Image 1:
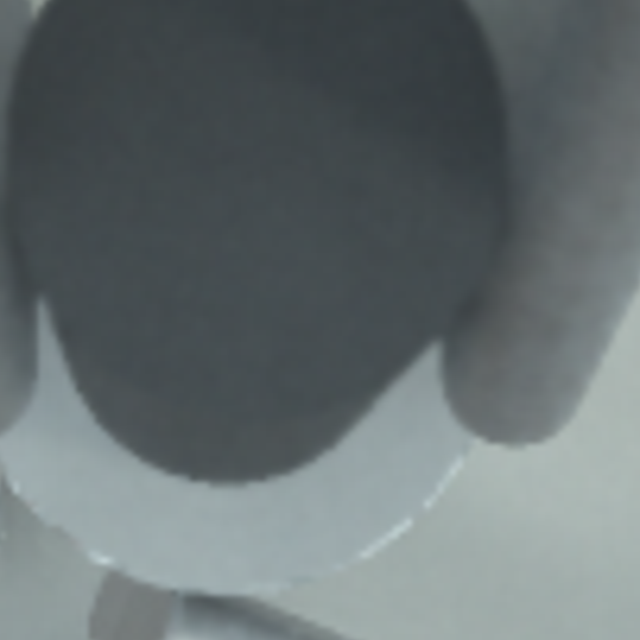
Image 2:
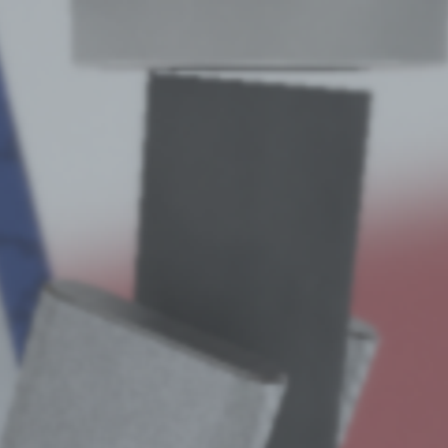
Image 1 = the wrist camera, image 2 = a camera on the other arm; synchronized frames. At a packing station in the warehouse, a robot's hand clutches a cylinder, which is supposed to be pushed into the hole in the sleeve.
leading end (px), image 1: [229, 301]
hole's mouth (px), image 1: [228, 302]
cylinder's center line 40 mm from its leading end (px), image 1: [253, 176]
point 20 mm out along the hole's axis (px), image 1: [231, 287]
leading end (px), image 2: [260, 81]
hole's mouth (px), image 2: [260, 68]
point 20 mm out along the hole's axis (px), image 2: [260, 305]
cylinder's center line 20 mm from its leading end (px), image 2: [241, 316]
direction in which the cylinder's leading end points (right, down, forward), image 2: [0.08, -0.97, -0.24]
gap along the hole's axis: 1.0 mm
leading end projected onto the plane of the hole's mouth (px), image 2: [260, 68]
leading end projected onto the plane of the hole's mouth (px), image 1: [229, 302]

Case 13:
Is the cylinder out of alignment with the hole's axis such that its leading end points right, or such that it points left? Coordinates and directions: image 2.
right

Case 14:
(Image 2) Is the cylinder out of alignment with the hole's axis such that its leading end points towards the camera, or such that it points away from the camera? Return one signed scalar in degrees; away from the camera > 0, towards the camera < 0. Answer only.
-1

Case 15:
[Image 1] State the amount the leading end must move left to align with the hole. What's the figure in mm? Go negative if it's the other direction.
0.0
